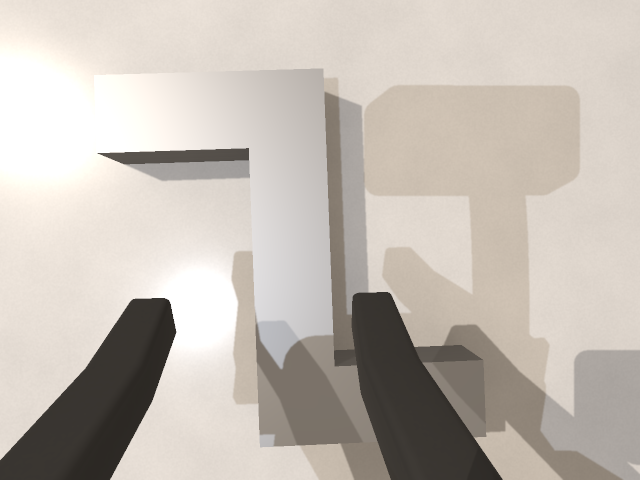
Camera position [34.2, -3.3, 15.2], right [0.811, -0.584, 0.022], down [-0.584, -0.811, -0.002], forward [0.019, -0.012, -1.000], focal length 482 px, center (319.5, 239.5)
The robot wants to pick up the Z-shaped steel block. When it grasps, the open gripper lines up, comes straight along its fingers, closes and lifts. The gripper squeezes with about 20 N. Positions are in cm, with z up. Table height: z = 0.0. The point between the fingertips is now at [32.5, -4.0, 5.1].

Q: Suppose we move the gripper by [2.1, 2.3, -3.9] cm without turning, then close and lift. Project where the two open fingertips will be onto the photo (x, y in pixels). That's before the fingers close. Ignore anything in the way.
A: [225, 188] and [353, 186]

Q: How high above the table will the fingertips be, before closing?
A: 1.2 cm

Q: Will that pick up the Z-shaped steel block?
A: Yes.

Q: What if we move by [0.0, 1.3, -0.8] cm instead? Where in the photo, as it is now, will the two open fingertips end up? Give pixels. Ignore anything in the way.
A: [148, 263] and [314, 259]

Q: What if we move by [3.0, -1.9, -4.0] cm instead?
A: [335, 288] and [461, 285]

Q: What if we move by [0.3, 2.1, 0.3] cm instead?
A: [117, 225] and [301, 221]

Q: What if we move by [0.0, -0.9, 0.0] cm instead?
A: [197, 350] and [375, 345]
